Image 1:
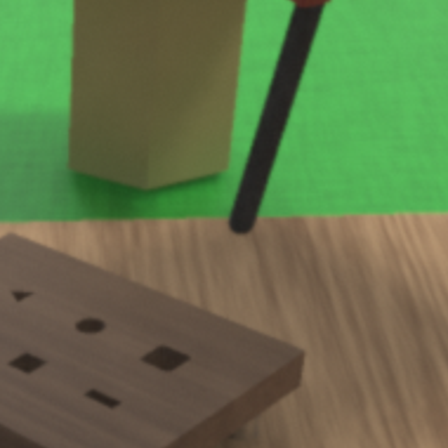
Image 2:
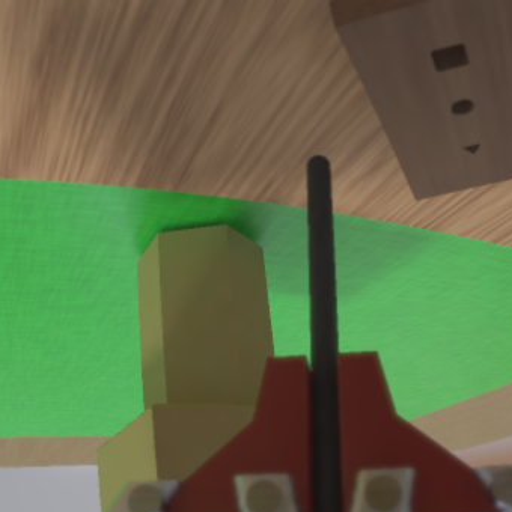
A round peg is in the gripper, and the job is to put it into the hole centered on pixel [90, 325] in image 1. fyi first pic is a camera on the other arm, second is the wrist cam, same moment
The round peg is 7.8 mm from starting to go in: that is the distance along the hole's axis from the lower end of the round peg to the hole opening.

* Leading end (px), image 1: (238, 232)
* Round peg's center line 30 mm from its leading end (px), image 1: (295, 49)
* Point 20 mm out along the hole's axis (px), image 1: (96, 206)
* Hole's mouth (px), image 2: (462, 107)
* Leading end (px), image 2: (318, 158)
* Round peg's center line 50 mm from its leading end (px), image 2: (327, 442)
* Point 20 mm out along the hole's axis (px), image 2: (490, 201)
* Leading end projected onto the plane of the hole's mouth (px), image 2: (312, 122)
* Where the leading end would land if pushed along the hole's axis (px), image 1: (232, 277)
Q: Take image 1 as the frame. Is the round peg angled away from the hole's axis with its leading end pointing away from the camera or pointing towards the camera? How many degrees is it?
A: Away, 3 degrees
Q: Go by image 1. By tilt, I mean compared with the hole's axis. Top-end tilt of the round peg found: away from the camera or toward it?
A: The top end is tilted 3° toward the camera.
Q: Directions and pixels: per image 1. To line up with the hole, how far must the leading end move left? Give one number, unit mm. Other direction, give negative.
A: +21.1
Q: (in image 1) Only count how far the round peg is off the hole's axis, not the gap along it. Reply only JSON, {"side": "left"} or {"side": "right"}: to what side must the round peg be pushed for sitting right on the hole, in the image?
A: {"side": "left"}
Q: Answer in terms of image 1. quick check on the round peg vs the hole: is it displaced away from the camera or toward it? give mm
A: away from the camera, 16.8 mm
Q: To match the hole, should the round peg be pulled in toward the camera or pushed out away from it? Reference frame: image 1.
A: Pulled in
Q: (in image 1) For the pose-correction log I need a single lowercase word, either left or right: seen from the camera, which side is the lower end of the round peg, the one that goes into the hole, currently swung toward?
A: left
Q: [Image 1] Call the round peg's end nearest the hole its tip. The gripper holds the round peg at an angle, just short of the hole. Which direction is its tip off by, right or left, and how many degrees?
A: Left, 9 degrees
